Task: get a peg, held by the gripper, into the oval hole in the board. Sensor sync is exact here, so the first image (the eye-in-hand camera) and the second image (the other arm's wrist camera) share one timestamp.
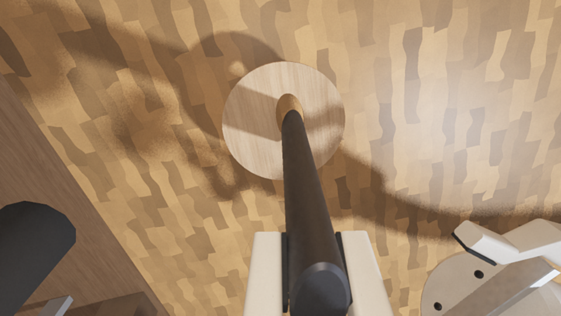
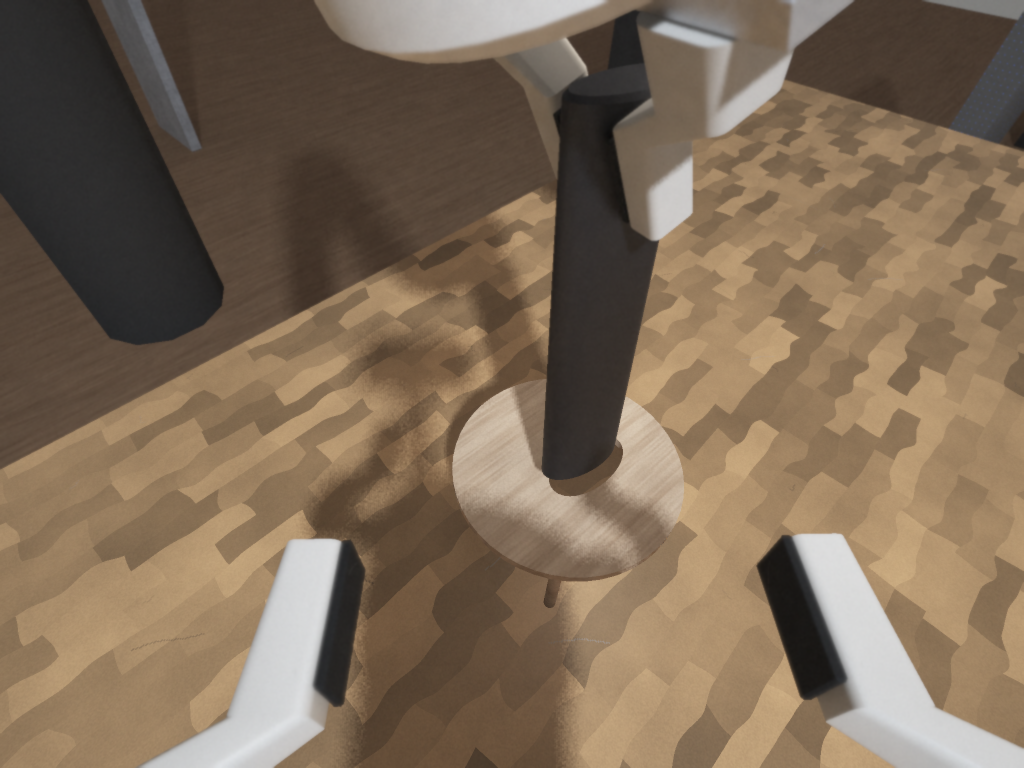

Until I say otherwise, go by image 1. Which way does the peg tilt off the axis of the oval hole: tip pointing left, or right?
right
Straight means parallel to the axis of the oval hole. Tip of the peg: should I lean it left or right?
Left.
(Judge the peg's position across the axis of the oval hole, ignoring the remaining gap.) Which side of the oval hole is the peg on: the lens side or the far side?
the far side
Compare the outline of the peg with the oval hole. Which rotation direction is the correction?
Counterclockwise
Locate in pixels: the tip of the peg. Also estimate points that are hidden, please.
(292,131)
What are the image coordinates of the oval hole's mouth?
(290,118)
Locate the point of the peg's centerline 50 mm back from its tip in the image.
(297,165)
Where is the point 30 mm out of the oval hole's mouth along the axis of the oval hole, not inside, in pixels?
(295,132)
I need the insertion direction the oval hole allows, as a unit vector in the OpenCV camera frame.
[-0.07, -0.44, 0.90]
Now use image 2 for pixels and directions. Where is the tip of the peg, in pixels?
(578,457)
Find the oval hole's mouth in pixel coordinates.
(586,464)
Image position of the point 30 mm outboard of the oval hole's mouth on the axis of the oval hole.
(598,418)
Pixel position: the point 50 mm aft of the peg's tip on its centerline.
(591,362)
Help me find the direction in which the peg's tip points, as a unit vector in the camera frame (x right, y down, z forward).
[0.02, 0.68, 0.73]
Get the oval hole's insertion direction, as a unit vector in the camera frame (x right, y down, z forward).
[-0.02, 0.65, 0.76]
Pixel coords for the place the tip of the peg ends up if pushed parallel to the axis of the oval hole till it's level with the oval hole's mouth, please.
(575,472)
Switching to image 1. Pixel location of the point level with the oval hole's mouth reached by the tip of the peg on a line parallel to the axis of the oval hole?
(290,126)
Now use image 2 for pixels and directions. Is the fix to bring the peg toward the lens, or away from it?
Away from the lens, 5 mm.
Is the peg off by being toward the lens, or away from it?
Toward the lens, 5 mm.
